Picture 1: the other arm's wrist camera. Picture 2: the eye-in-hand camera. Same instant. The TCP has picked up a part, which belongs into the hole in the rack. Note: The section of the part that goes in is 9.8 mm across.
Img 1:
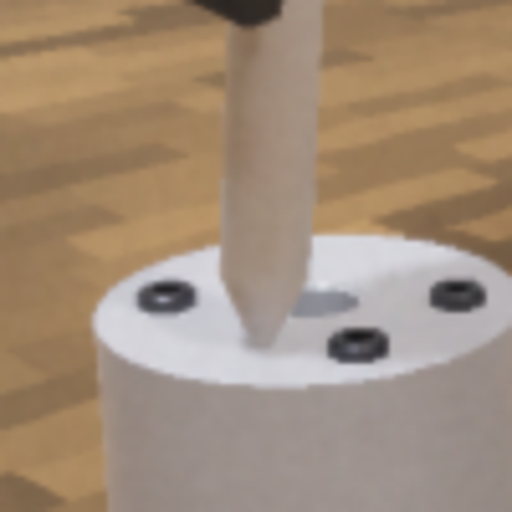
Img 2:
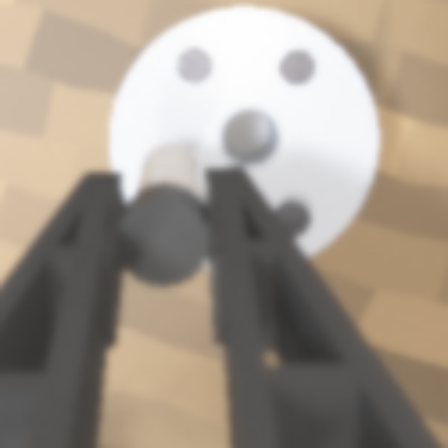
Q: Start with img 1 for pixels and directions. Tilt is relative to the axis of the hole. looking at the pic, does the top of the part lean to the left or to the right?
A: right
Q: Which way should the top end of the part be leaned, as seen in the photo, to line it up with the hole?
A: Left
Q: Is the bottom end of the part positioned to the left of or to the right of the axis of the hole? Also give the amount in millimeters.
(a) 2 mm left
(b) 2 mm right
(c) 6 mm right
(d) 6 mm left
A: d
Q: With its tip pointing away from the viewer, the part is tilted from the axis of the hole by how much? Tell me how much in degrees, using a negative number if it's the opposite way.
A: 3.1
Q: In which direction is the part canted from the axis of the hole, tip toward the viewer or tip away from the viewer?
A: Away
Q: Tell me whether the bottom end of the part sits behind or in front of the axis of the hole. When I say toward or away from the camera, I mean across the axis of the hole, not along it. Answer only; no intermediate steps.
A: In front
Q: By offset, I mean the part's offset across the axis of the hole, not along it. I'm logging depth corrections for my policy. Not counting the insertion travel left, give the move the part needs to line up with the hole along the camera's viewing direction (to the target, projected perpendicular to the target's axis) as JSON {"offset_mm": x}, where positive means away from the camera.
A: {"offset_mm": 14}
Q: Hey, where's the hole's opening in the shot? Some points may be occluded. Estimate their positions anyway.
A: [315, 298]
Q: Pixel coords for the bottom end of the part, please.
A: [261, 344]
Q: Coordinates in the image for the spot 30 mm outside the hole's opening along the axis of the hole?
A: [307, 61]
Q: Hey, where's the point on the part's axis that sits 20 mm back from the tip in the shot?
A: [268, 182]
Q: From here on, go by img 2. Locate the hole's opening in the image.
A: [250, 137]
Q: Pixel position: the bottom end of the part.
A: [170, 160]
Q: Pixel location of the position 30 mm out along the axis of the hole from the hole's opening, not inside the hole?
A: [261, 148]
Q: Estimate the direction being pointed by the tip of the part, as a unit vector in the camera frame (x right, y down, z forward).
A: [0.03, -0.15, 0.99]
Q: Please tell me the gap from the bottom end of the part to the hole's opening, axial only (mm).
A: 0
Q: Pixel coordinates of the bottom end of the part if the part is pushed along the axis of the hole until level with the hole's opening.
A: [170, 159]
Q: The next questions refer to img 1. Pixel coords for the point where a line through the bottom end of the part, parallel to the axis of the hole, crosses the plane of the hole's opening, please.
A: [261, 346]
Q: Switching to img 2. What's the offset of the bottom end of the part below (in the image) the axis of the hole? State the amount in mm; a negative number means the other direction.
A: 4
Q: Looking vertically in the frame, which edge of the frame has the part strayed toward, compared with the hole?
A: The bottom edge
